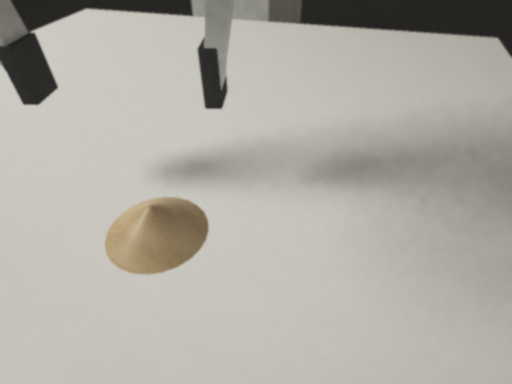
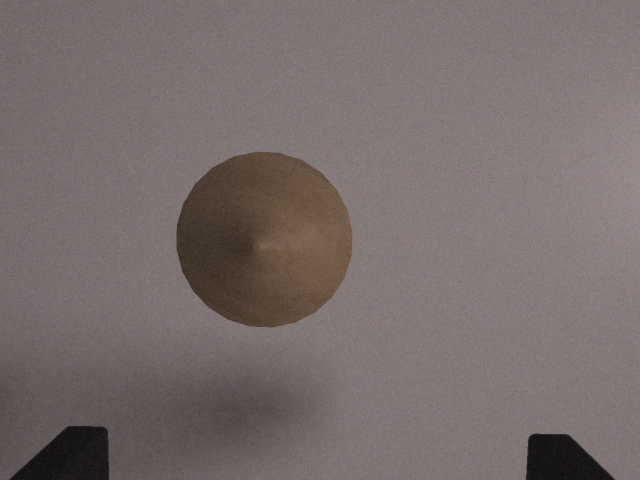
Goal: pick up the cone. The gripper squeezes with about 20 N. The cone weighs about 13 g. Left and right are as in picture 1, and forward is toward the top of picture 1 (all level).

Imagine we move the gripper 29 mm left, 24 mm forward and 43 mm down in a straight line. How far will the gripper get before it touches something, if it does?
All the way
